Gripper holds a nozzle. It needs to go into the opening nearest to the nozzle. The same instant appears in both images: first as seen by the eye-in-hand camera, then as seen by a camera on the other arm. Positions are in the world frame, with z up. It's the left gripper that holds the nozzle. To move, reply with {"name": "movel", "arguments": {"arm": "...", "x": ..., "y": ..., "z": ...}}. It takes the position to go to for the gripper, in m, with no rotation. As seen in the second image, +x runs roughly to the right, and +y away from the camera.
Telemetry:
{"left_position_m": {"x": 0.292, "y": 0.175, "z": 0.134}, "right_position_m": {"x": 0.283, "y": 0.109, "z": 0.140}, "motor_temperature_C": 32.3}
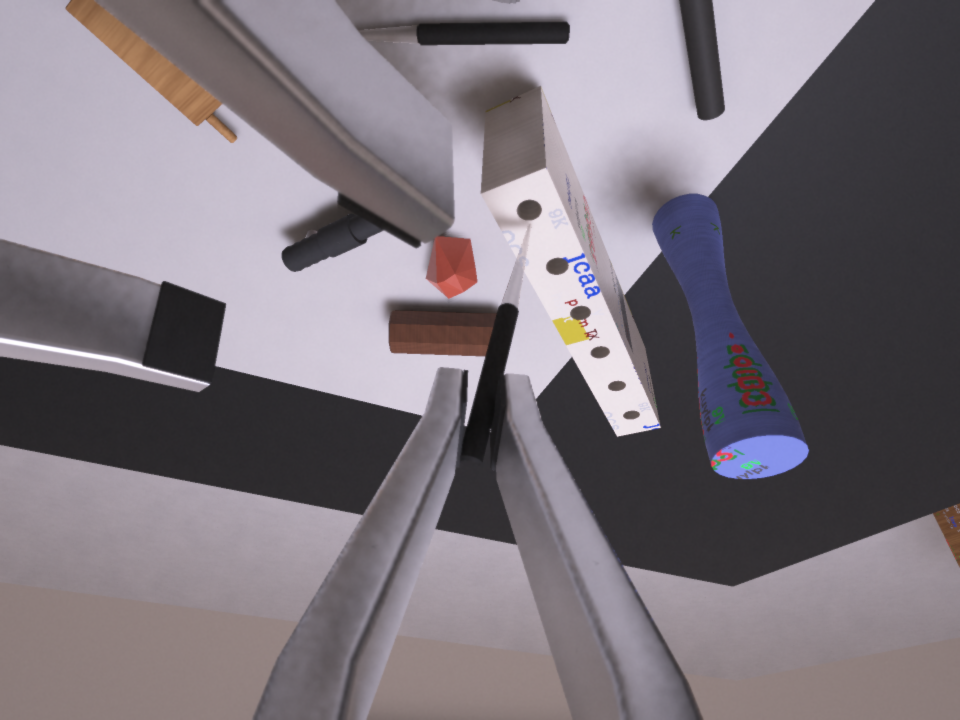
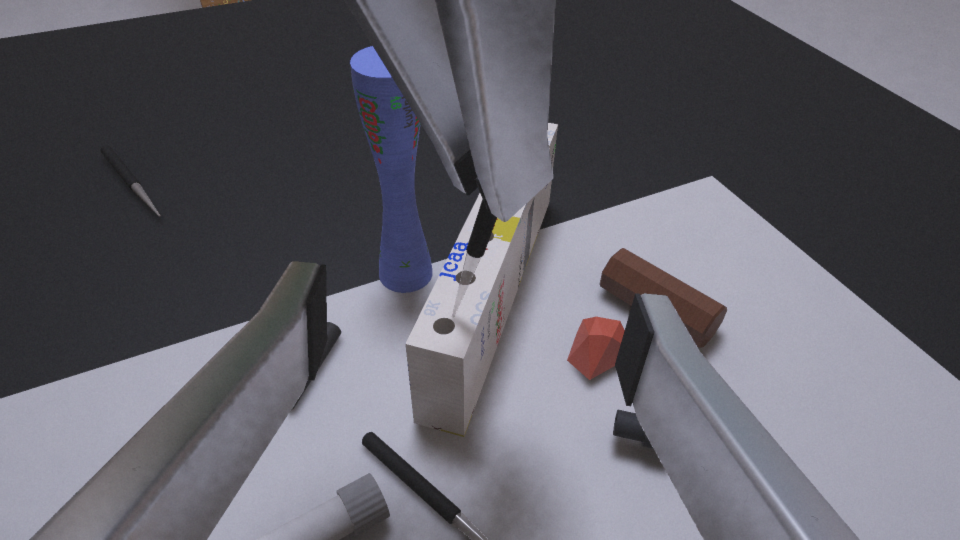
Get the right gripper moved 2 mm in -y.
{"name": "movel", "arguments": {"arm": "right", "x": 0.283, "y": 0.107, "z": 0.140}}
